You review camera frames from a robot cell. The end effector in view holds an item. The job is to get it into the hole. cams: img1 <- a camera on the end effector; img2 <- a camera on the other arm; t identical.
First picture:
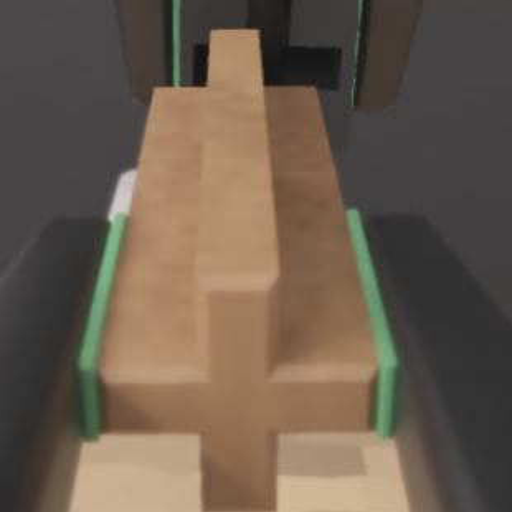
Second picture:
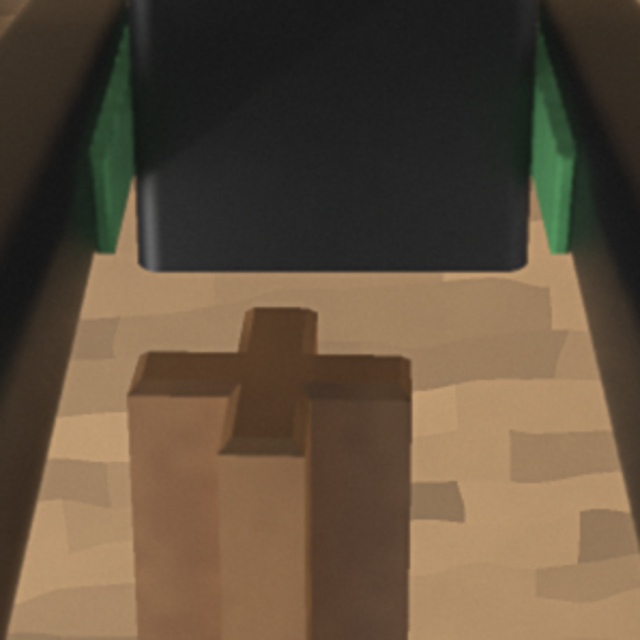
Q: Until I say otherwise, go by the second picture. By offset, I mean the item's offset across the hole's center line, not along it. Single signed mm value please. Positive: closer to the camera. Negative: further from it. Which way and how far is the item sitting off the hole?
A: -1
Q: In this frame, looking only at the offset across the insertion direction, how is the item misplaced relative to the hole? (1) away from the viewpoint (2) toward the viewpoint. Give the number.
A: 1
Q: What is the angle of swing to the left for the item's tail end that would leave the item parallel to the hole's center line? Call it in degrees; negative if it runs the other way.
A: 0
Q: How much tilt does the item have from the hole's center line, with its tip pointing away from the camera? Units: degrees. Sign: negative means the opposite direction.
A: 0
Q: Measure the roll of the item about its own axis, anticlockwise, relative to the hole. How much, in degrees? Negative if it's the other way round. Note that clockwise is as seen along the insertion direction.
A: 2
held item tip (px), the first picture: (235, 107)
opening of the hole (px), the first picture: (267, 67)
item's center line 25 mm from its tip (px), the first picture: (236, 183)
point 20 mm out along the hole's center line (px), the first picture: (272, 115)
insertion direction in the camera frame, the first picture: [-0.02, -0.44, 0.90]
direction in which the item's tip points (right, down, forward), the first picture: [-0.02, -0.44, 0.90]
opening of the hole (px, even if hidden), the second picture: (332, 194)
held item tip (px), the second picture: (272, 367)
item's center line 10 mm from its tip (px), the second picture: (273, 496)
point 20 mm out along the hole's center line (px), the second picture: (332, 468)
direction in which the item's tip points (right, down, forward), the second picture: [0.00, -0.96, -0.28]
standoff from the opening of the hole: 13 mm
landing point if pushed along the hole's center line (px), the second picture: (269, 186)
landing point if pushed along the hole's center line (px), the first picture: (235, 76)
